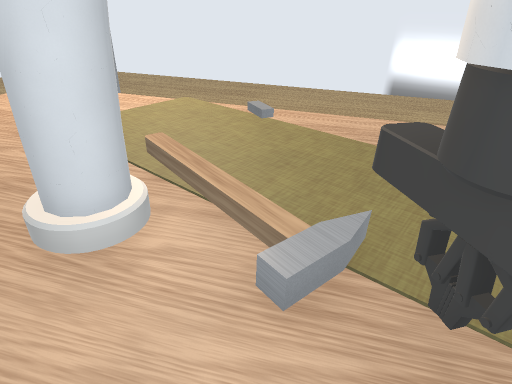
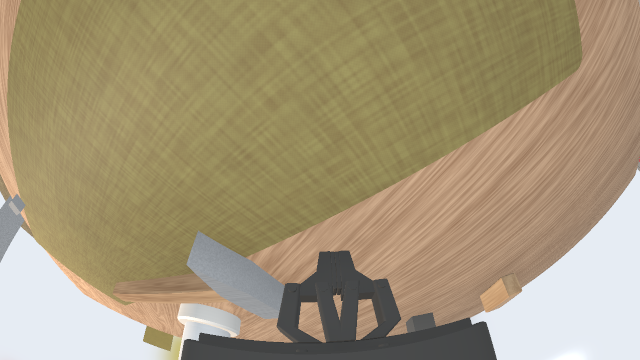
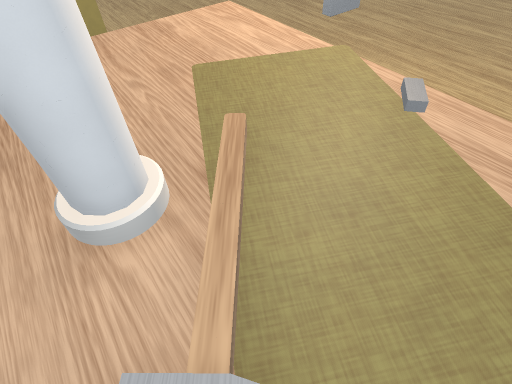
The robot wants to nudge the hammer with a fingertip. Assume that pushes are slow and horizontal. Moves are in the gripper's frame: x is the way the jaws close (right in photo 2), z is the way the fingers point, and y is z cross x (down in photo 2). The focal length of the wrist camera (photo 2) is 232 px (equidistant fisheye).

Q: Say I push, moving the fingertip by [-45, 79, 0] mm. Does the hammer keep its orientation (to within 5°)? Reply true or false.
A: false

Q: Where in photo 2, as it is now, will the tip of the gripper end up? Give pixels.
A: [276, 302]

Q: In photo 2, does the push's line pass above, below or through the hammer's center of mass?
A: Below it
